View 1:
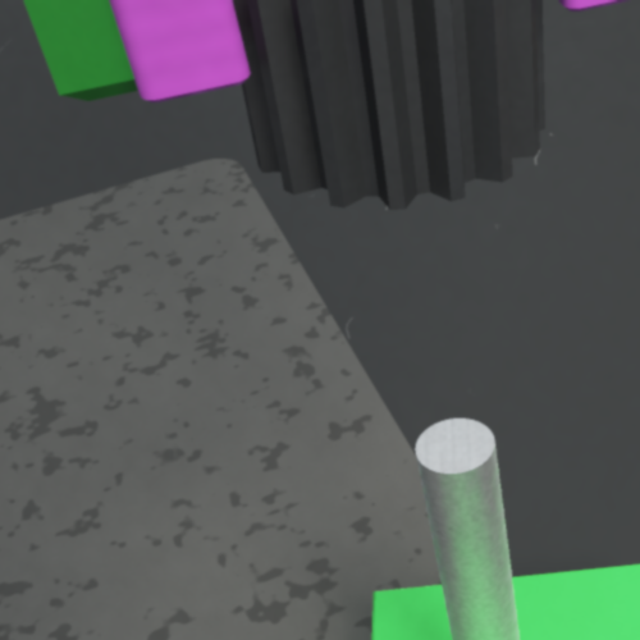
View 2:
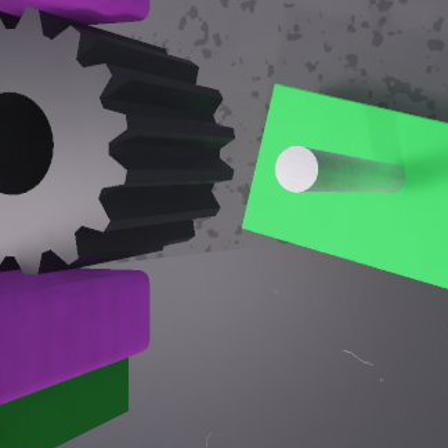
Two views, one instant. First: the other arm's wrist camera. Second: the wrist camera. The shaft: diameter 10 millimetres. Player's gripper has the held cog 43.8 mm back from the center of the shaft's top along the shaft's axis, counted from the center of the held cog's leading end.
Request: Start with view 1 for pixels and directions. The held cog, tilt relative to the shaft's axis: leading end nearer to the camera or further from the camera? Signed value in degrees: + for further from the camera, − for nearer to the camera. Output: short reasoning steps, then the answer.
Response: If it were straight, the held cog would be seen about 62° from end-on
It's seen about 63° from end-on
Its rear end leans 63 - 62 = 1° further from the camera, so its leading end points nearer to the camera
Final answer: -1
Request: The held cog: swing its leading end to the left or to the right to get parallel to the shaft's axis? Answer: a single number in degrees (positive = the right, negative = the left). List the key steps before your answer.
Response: Leading end at [400, 134]
10 mm back along its center line: [389, 35]
If it were straight, that would be at [384, 36]
The difference has a component of 4.9 px to the right
At about 10.78 px/mm, that's 4.9 / 10.78 = 0.5 mm
Its rear end leans asin(0.5 / 10) = 3° that way, so its leading end points to the left
Final answer: +3
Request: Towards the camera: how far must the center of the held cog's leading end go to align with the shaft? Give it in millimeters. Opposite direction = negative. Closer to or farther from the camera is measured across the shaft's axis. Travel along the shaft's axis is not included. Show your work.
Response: View 1: leading end at [400, 134], shaft at [455, 445]
View 2: leading end at [142, 149], shaft at [296, 169]
Let g be the gap along the axis, d the offset away from view 1's camera, and s the offset to the right in view 1
s ≈ -0.5 mm
In view 1 it looks 31.2 mm out along the axis: 0.73 g + 0.68 d = 31.2
In view 2 it looks 20.9 mm out along the axis: 0.46 g - 0.89 d + 0.06 s = 20.9
Solving: g = 43.6 mm, d = -1.0 mm
Final answer: -1.0
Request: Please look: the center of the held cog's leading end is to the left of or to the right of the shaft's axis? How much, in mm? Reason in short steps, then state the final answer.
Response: Leading end at [400, 134], shaft at [455, 445]
Gap along the axis ≈ 43.8 mm
Pushed straight on, it lands at [452, 451]
Its miss has a component of 3.8 px to the left
Scale that way ≈ 8.01 px/mm
Offset = 3.8 / 8.01 = 0.5 mm
Final answer: Left, 0.5 mm
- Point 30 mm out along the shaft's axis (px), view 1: [422, 244]
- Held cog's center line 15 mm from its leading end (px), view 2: [45, 145]
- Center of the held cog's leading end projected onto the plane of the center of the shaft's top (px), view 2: [292, 166]
